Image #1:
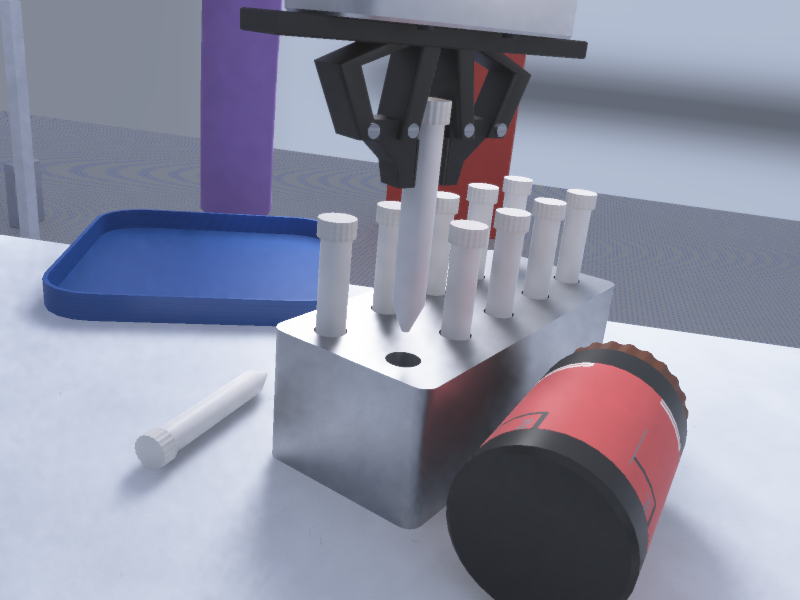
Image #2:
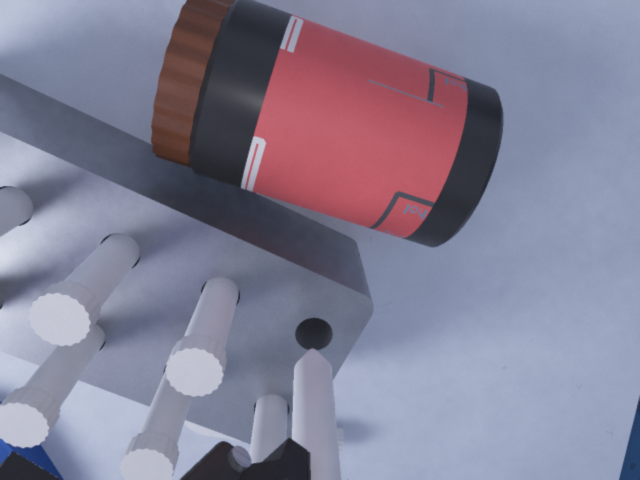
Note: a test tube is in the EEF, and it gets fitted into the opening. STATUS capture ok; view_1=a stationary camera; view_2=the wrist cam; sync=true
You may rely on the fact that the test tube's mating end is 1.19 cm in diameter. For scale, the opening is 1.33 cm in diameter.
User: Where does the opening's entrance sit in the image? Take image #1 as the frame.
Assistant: (403, 359)
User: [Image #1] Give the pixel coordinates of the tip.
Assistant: (405, 330)
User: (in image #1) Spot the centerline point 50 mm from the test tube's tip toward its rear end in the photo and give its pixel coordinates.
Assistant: (419, 194)
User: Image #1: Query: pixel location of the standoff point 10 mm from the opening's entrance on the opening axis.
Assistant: (405, 334)
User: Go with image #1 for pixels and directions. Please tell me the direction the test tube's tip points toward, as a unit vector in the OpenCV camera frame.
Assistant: [-0.09, 0.93, 0.35]
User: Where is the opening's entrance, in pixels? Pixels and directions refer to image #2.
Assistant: (313, 334)
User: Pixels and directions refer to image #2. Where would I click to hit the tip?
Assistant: (312, 352)
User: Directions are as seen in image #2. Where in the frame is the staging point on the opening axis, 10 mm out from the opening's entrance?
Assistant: (314, 349)
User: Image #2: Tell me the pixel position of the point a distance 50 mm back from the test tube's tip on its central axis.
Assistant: (315, 465)
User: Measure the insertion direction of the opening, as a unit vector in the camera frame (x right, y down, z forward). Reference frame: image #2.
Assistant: [-0.03, -0.36, 0.93]
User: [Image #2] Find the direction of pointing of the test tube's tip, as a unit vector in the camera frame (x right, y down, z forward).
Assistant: [-0.03, -0.36, 0.93]
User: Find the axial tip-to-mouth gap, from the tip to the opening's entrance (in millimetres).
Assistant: 11 mm
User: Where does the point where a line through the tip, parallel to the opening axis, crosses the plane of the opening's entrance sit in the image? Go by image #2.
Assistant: (312, 335)
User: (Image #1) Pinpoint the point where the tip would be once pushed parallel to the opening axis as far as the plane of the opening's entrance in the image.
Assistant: (402, 358)
